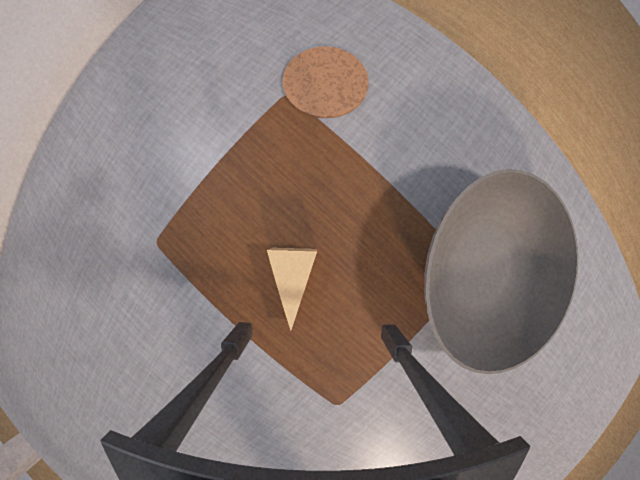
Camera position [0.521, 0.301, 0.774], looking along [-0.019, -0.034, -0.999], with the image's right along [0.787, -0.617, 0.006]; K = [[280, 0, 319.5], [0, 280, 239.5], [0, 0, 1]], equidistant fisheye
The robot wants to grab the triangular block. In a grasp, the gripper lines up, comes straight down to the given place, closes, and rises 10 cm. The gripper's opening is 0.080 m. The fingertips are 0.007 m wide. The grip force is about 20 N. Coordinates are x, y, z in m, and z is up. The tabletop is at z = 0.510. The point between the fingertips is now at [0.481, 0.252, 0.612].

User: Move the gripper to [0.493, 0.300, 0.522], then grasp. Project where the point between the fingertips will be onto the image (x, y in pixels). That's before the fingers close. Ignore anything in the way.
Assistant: [295, 249]

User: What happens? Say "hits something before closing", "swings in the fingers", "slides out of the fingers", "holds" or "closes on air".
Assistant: holds

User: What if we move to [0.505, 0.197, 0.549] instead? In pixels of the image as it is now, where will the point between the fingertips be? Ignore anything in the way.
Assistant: [378, 335]

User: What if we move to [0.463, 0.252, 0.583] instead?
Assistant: [296, 332]

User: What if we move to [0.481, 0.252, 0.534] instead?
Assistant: [317, 300]

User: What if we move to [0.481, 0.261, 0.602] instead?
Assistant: [308, 316]

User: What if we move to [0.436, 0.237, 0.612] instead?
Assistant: [277, 386]

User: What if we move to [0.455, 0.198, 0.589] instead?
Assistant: [334, 392]

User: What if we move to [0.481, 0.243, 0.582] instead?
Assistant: [325, 327]
